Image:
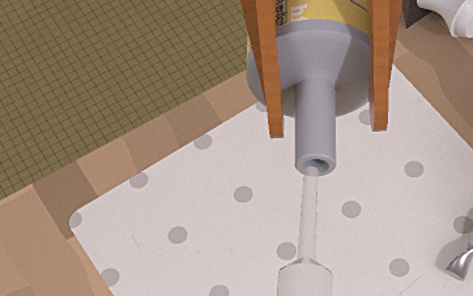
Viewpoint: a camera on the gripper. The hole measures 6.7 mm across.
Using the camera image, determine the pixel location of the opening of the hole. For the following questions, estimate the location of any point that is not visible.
(315, 166)
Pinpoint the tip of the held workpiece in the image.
(311, 170)
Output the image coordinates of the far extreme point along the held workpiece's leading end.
(311, 174)
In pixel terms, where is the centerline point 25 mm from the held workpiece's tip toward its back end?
(305, 277)
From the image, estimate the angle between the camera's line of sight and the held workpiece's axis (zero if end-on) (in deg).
59°
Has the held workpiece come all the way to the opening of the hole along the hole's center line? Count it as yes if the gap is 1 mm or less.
no
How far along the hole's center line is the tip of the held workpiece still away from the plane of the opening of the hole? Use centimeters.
1.14 cm
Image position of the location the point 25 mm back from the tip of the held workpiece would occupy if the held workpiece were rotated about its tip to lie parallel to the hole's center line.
(311, 277)
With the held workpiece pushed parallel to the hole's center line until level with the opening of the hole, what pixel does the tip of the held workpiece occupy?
(310, 125)
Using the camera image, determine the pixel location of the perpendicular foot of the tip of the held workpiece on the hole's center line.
(315, 208)
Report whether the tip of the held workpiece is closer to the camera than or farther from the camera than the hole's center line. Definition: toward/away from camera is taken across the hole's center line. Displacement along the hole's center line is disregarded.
closer
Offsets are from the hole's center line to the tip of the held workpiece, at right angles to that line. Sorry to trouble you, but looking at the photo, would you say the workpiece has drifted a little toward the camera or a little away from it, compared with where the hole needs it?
toward
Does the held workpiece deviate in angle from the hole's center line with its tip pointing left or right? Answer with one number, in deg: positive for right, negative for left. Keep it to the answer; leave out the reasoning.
3
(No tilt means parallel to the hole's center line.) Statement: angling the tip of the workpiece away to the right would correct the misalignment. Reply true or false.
false
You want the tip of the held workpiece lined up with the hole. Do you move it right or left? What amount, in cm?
right, 0.10 cm
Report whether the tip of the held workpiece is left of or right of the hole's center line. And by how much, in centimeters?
left, 0.10 cm
